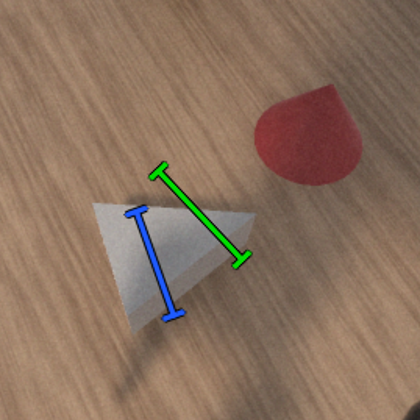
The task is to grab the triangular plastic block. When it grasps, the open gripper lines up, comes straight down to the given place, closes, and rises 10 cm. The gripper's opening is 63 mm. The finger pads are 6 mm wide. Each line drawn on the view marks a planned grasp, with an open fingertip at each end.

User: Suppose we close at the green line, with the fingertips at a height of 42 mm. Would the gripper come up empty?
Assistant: Yes.
